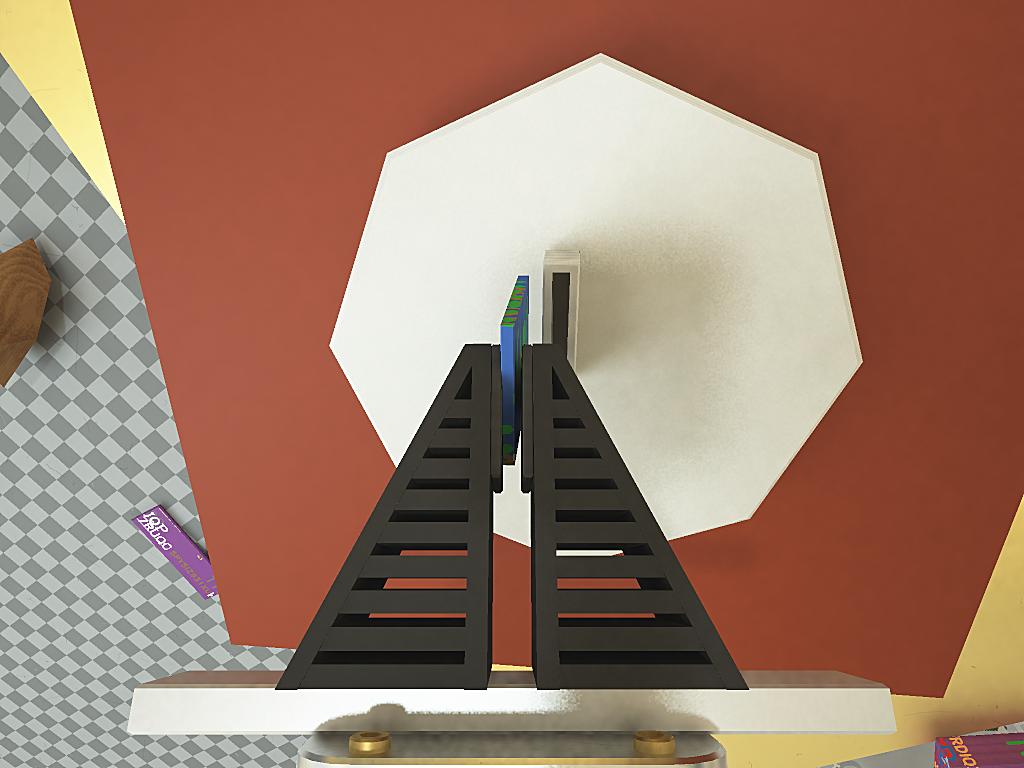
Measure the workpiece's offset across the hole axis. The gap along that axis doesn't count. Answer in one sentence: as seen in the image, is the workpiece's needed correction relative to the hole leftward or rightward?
Its needed correction is rightward.
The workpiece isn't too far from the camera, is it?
Yes, it is.
